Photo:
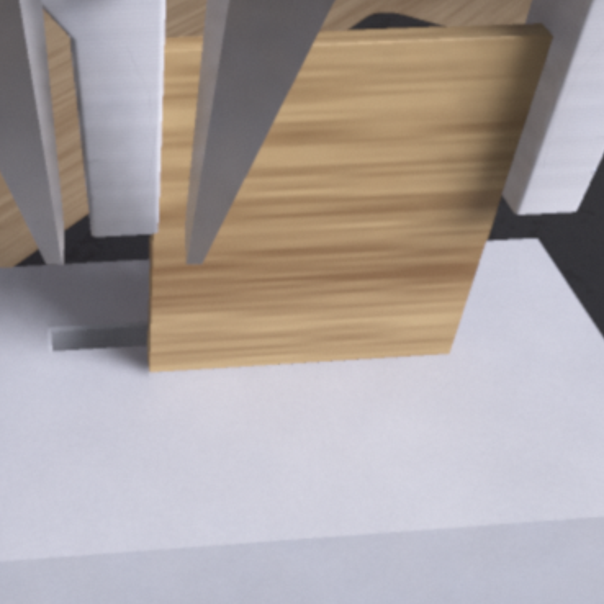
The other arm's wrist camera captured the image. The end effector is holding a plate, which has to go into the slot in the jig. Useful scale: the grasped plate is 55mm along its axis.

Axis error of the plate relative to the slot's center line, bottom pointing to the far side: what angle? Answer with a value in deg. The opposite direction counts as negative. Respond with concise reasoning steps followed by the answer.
If it were straight, the plate would be seen about 50° from end-on
It's seen about 50° from end-on
Its rear end leans 50 - 50 = 0°
Answer: 0
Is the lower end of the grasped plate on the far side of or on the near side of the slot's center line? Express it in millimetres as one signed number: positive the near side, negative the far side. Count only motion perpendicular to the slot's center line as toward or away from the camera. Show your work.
Bottom at (298, 356), slot at (203, 330)
Gap along the axis ≈ 0.2 mm
Pushed straight in, it lands at (298, 357)
Its miss has a component of 16.3 px to the near side
Scale that way ≈ 3.64 px/mm
Offset = 16.3 / 3.64 = 4.5 mm
Answer: 4.5
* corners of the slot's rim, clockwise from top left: (50, 329), (347, 311), (355, 331), (52, 349)
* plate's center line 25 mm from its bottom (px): (320, 233)
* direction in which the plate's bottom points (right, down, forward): [0.00, 0.67, 0.74]
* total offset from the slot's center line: 17.8 mm
